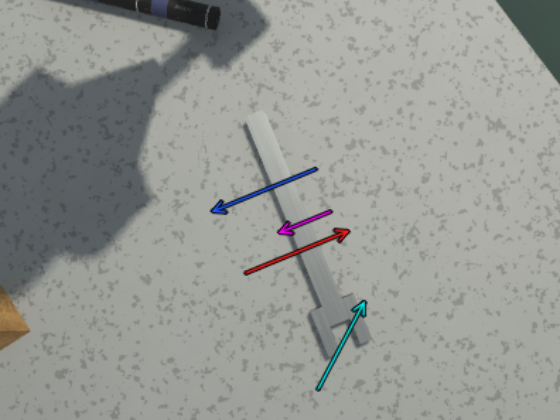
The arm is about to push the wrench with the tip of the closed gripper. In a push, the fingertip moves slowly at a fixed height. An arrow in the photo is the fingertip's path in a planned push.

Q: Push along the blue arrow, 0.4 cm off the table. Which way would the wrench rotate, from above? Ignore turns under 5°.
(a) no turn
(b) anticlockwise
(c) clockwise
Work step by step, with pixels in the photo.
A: The push goes from (315, 169) to (213, 211).
In the photo, it goes mostly left.
The center of mass is at (306, 240).
The push's line passes above the center of mass.
Pushing left, above the center of mass, turns it counterclockwise.
Answer: b
